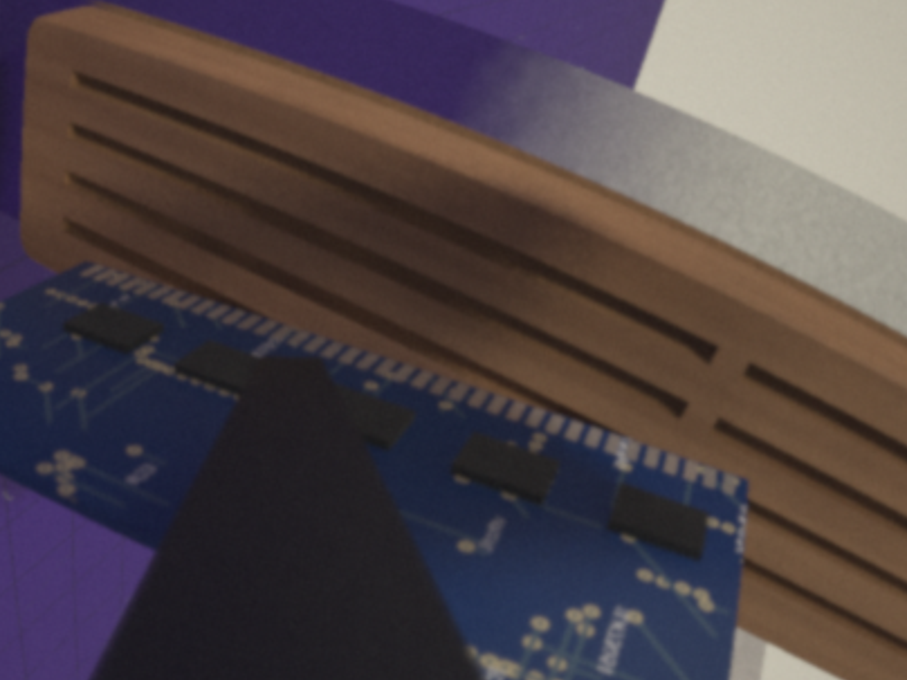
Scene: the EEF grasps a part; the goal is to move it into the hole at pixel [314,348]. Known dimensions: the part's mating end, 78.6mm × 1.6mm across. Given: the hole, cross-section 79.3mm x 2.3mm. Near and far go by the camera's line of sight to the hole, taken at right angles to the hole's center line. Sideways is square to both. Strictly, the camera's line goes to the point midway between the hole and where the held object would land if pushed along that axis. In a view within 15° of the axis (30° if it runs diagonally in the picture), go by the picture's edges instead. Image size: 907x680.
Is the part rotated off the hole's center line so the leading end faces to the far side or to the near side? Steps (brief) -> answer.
If it were straight, the part would be seen about 38° from end-on
It's seen about 33° from end-on
Its rear end leans 38 - 33 = 5° to the near side, so its leading end points to the far side
Answer: far side

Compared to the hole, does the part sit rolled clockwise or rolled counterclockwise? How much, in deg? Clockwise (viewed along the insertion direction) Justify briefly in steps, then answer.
Across its leading end, its midline runs from (98,269) to (729,480)
Matched to the hole, that would run from (101,230) to (709,520)
So it's rolled about 8° counterclockwise
Answer: counterclockwise, 8°

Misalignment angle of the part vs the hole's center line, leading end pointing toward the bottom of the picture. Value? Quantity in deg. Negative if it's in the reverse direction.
1

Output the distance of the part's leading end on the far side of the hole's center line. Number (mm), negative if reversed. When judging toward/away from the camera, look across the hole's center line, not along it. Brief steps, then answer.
Leading end at (381,362), hole at (314,348)
Gap along the axis ≈ 4.4 mm
Pushed straight in, it lands at (399,344)
Its miss has a component of 65.0 px to the near side
Scale that way ≈ 6.98 px/mm
Offset = 65.0 / 6.98 = 9.3 mm
Answer: -9.3
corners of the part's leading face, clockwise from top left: (98,263), (732,473), (727,486), (98,275)
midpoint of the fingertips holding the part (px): (289,435)
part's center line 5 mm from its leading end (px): (361,381)
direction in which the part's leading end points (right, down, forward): [0.43, -0.40, 0.81]
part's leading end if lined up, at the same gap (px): (294,365)
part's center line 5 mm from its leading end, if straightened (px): (359,384)
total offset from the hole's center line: 11.1 mm
